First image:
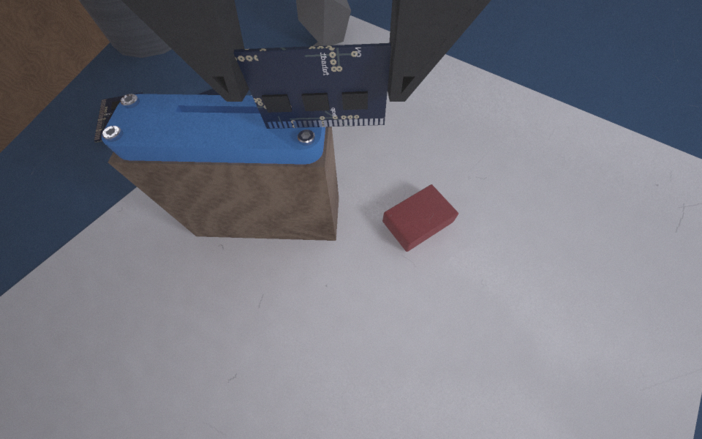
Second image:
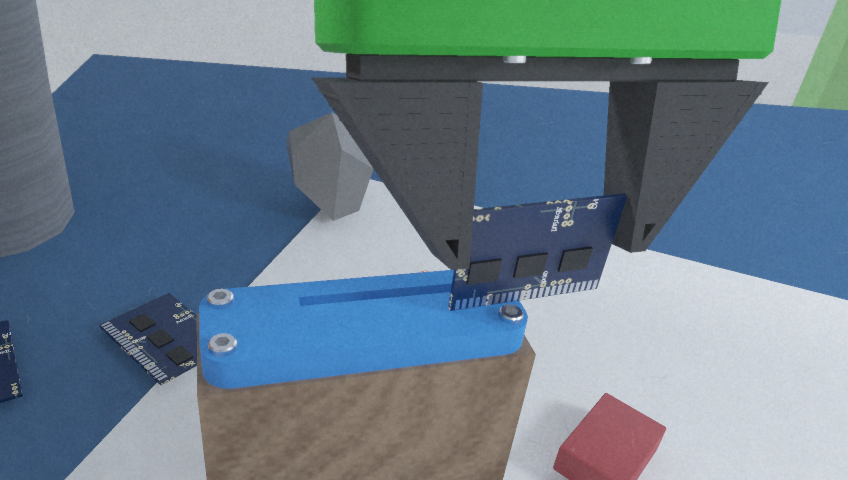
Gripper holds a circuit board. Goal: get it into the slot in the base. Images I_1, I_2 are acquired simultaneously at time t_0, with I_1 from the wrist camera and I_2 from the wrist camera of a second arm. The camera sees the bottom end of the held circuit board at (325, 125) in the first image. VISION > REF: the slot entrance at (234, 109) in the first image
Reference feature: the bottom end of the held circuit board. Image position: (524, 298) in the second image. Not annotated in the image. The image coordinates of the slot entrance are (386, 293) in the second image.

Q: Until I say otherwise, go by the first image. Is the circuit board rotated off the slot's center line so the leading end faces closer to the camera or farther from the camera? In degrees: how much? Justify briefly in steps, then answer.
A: Leading end at (325, 125)
30 mm back along its center line: (313, 58)
If it were straight, that would be at (316, 54)
The difference has a component of 2.8 px closer to the camera
At about 2.13 px/mm, that's 2.8 / 2.13 = 1.3 mm
Its top leans asin(1.3 / 30) = 2° that way, so its leading end points farther from the camera
Answer: Farther, 2°
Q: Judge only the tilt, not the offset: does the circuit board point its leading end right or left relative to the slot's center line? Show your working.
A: Leading end at (325, 125)
30 mm back along its center line: (313, 58)
If it were straight, that would be at (316, 54)
The difference has a component of 4.1 px left
At about 3.19 px/mm, that's 4.1 / 3.19 = 1.3 mm
Its top leans asin(1.3 / 30) = 2° that way, so its leading end points right
Answer: Right
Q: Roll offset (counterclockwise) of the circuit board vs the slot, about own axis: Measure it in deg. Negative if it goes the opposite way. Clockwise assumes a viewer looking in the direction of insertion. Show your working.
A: Across its leading end, its midline runs from (268, 127) to (383, 123)
Matched to the slot, that would run from (268, 125) to (383, 125)
So it's rolled about 2° counterclockwise
Answer: +2
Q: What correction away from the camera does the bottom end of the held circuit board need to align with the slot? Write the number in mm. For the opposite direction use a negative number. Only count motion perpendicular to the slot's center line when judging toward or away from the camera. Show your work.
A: The first image: leading end at (325, 125), slot at (234, 109)
The second image: leading end at (524, 298), slot at (386, 293)
Let g be the gap along the axis, d the offset away from the first image's camera, and s the offset to the right in the first image
s ≈ 33.6 mm
In the first image it looks -16.5 mm out along the axis: 0.78 g + 0.62 d - 0.1 s = -16.5
In the second image it looks 40.3 mm across the axis (right is positive): -0.61 d + 0.79 s = 40.3
Solving: g = 1.1 mm, d = -22.6 mm
Answer: +22.6
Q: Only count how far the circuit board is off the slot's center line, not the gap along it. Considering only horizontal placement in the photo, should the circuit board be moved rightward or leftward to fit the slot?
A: It should be moved leftward.
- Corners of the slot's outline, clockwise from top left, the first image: (178, 105), (293, 107), (291, 114), (175, 112)
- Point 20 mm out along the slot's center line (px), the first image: (213, 66)
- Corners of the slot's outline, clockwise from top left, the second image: (298, 297), (465, 282), (469, 290), (300, 306)
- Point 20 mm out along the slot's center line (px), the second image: (391, 235)
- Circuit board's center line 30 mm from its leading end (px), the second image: (545, 213)
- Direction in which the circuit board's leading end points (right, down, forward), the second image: [-0.09, 0.80, 0.60]
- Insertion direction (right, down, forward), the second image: [-0.10, 0.83, 0.55]
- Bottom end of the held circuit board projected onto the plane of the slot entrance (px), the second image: (524, 300)
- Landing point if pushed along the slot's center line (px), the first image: (325, 127)
